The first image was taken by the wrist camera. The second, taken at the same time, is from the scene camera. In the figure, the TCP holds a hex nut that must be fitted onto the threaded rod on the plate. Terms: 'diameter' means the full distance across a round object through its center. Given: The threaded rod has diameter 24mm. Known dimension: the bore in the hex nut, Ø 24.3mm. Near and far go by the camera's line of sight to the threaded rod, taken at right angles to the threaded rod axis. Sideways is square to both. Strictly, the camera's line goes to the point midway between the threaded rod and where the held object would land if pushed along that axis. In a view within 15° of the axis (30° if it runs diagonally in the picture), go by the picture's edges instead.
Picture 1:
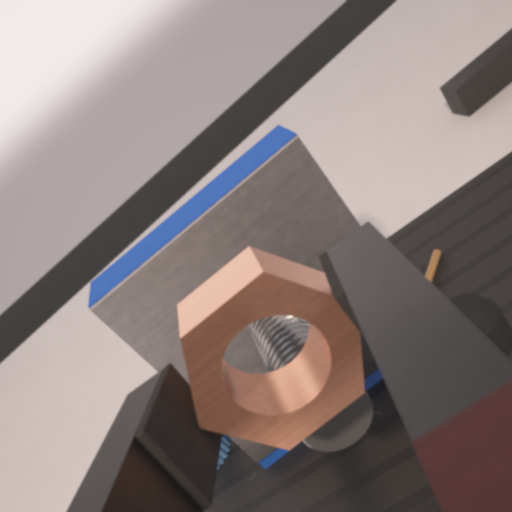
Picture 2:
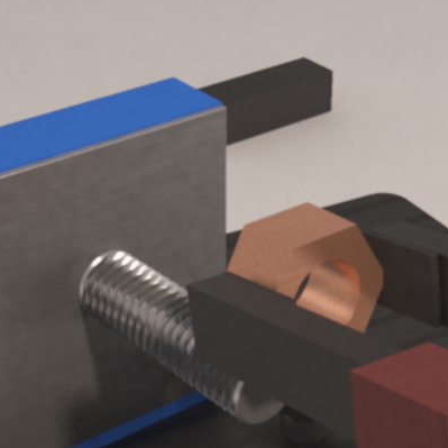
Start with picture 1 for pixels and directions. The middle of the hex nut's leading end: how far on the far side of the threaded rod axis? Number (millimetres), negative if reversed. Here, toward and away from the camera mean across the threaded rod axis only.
-38.8

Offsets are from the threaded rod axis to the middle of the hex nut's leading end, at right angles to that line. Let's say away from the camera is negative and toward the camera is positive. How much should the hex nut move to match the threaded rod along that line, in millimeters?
-38.8 mm

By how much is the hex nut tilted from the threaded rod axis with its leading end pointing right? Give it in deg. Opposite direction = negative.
2

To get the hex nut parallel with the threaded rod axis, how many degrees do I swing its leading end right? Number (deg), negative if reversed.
-2

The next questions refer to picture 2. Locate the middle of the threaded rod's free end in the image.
(266, 390)

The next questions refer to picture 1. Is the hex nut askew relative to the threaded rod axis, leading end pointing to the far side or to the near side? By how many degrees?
Far side, 5 degrees

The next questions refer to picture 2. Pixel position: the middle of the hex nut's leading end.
(278, 275)

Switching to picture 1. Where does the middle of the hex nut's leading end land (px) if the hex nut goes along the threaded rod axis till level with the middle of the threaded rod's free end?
(260, 327)

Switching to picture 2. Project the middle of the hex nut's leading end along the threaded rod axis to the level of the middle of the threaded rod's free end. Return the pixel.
(273, 273)

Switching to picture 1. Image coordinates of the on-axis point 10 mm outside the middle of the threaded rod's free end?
(349, 441)

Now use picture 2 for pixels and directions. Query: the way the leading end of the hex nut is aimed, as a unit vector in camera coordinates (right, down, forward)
[-0.70, -0.38, 0.60]

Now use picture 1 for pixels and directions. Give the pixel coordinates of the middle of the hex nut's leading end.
(261, 330)

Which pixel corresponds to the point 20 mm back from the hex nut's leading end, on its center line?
(276, 366)

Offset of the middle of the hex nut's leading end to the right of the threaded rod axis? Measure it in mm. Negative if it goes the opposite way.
-5.7

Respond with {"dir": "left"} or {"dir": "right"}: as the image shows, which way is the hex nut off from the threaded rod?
{"dir": "left"}

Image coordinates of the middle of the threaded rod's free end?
(336, 420)

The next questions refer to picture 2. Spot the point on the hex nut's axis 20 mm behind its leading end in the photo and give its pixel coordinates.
(325, 300)

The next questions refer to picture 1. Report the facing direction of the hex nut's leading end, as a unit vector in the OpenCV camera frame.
[-0.17, -0.36, 0.92]

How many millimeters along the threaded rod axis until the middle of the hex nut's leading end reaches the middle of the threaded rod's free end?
1.9 mm

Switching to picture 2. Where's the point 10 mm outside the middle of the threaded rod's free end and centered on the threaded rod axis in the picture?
(289, 405)
